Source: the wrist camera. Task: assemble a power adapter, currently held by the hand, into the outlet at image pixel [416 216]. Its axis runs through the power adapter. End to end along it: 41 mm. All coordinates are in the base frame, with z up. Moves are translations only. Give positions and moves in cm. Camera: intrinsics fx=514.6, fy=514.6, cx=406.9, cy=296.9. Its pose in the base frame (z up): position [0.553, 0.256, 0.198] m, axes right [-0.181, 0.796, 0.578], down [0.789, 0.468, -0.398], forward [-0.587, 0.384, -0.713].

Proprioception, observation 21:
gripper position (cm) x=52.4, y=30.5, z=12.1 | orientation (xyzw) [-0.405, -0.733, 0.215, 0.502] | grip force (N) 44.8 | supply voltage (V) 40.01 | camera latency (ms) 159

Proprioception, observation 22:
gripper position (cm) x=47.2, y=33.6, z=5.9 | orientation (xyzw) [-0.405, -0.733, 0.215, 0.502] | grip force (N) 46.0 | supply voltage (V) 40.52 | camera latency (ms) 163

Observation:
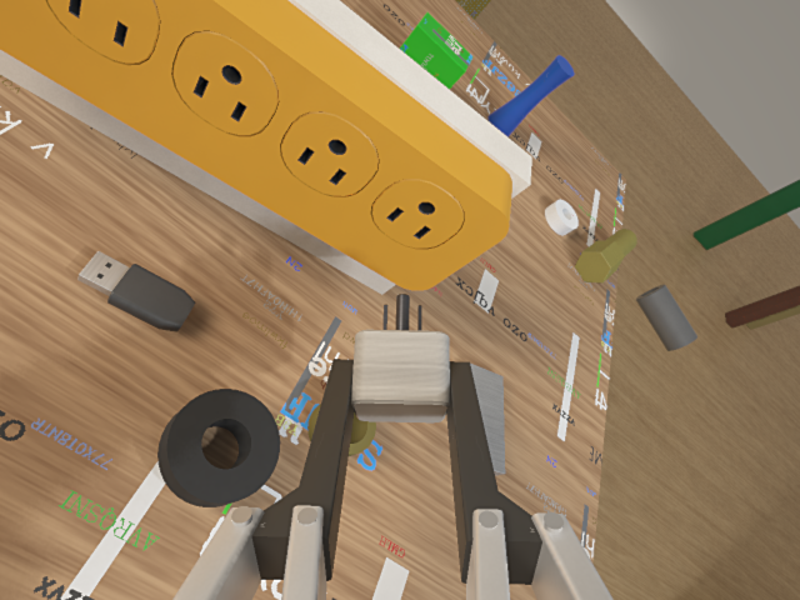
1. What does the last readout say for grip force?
46.0 N
